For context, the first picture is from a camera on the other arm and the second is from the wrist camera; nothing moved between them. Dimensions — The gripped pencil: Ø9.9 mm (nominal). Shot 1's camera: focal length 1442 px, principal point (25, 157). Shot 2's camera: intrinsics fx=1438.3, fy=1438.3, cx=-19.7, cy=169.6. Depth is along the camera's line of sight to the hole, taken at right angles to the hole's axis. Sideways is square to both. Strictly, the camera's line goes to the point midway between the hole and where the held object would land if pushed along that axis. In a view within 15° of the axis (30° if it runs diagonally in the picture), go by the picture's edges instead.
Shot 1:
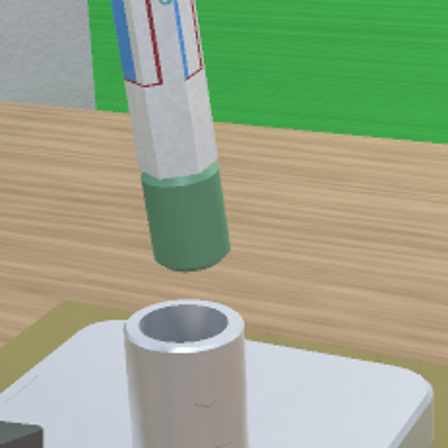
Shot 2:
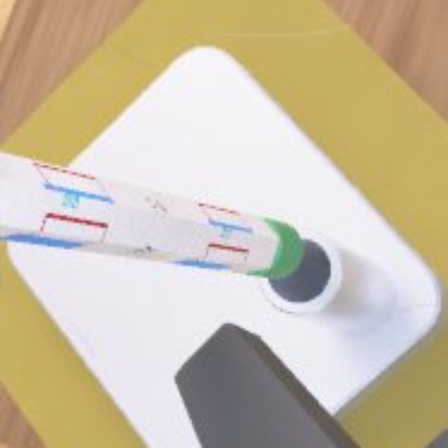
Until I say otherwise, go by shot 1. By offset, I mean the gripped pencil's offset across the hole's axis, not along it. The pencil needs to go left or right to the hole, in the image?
Left

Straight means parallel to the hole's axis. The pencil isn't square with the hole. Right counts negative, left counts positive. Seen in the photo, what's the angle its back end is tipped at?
5°

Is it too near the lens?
No

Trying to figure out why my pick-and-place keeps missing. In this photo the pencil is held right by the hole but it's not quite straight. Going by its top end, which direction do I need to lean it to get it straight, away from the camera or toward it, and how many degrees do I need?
Away from the camera, 2°

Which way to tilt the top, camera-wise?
Away from the camera.

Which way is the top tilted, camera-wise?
Toward the camera.
